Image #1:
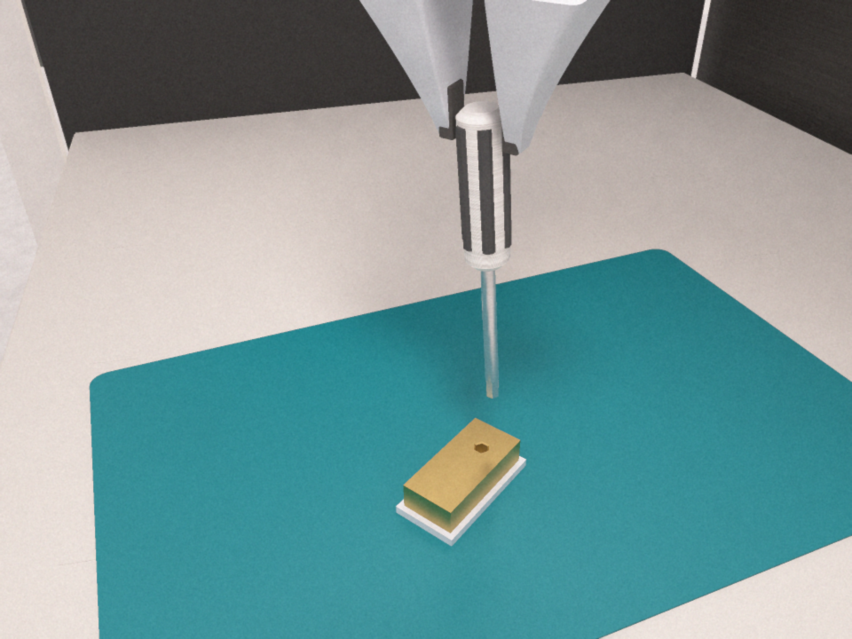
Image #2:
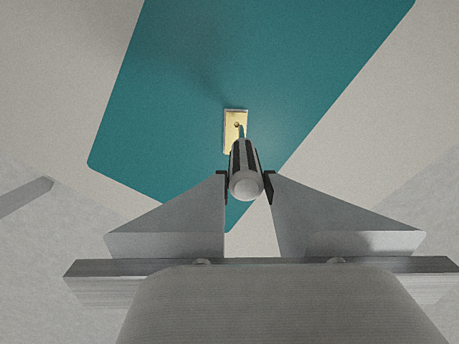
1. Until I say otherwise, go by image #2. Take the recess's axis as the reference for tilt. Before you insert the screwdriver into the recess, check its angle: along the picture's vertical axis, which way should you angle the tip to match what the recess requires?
Down
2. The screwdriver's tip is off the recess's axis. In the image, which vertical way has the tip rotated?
Up
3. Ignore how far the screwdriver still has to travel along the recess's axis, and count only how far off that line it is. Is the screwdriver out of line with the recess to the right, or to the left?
right
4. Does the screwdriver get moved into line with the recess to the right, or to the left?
left
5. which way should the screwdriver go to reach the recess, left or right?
left
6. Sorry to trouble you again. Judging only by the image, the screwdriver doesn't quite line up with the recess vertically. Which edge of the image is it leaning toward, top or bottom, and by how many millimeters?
Top, 3.1 mm
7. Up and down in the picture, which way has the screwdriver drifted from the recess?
Up
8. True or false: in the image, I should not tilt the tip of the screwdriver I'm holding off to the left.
False
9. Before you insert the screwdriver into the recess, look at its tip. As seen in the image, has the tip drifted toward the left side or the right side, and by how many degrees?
The right side, 3 degrees
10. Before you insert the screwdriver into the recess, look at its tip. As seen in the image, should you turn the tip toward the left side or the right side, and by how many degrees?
The left side, 3 degrees
